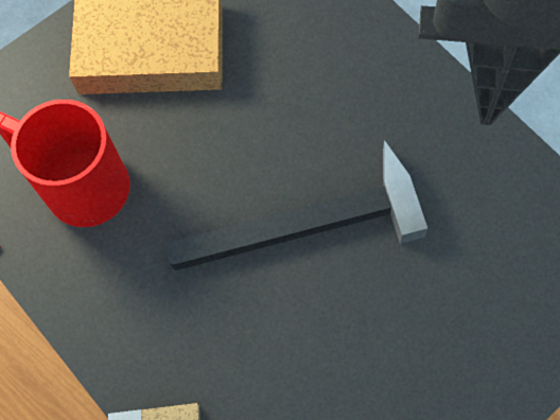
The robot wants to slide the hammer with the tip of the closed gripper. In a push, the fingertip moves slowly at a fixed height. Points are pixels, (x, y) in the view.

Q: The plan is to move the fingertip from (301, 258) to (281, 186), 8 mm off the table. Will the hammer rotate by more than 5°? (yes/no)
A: yes
